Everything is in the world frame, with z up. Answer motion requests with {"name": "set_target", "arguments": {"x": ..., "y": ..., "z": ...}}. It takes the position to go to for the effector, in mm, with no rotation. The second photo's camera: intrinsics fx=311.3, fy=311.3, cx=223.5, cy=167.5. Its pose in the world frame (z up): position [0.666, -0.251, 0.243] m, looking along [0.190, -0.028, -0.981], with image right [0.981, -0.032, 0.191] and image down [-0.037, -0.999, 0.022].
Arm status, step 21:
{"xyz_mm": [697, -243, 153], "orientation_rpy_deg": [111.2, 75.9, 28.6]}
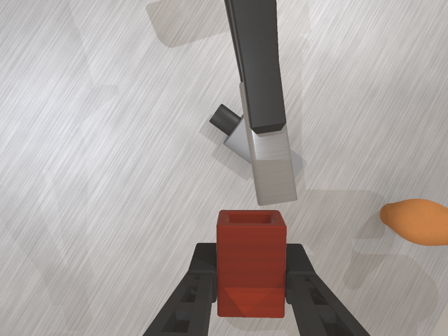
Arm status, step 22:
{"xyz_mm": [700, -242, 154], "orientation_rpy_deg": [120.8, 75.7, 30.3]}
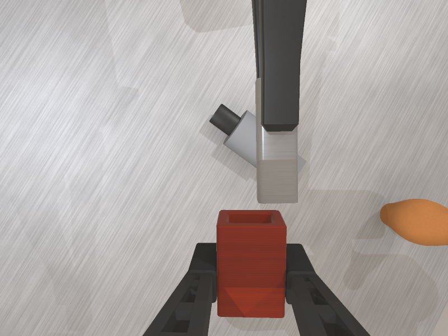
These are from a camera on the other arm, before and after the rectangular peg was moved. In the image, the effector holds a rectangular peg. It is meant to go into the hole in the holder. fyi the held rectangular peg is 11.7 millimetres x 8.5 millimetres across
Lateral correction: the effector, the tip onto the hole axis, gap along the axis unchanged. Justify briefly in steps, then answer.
Now at [700, -242, 154]
Move by [-11, -1, 9]
x: 700 - 11 = 689
y: -242 - 1 = -243
z: 154 + 9 = 163
Answer: {"name": "set_target", "arguments": {"x": 689, "y": -243, "z": 163}}
